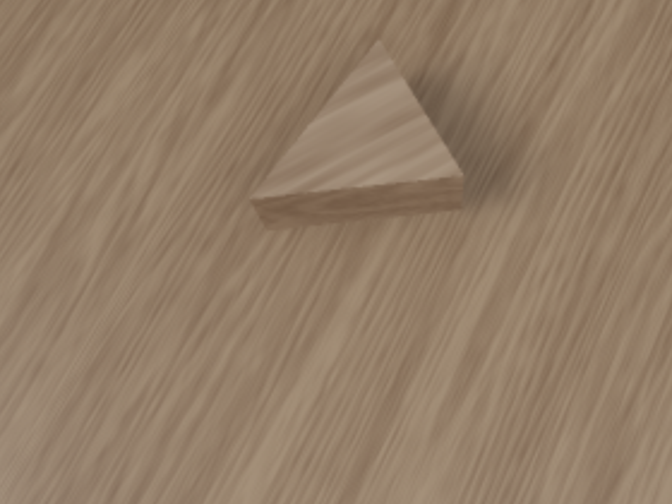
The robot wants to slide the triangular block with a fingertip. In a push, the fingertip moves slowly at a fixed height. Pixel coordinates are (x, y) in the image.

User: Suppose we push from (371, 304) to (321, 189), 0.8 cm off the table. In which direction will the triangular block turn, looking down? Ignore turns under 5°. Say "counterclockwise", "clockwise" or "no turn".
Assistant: clockwise
